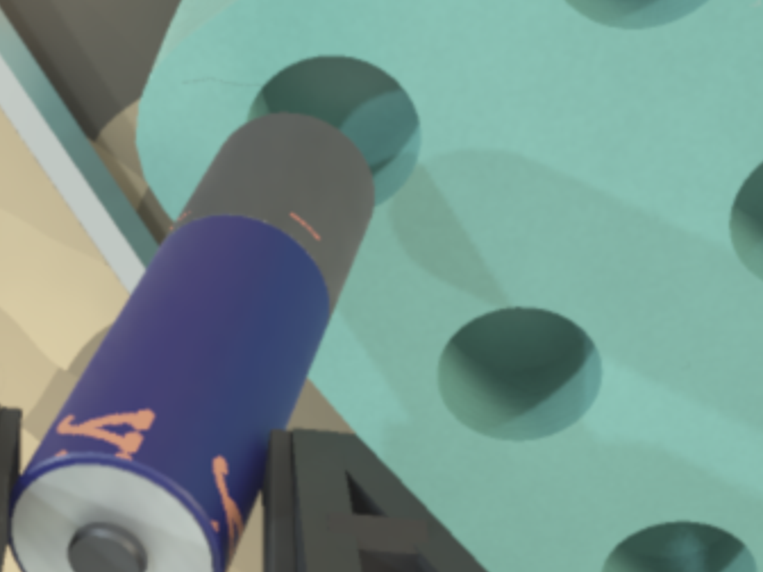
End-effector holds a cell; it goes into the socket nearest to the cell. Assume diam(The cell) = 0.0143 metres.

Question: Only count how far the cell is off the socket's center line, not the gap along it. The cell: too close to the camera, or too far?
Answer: Too far
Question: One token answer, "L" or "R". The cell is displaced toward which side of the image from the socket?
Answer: L
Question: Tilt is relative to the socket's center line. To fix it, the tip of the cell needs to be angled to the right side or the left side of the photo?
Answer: It needs to be angled to the left side.
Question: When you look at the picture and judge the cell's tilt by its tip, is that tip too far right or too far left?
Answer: The tip is too far right.
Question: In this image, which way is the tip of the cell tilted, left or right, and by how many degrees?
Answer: Right, 8 degrees
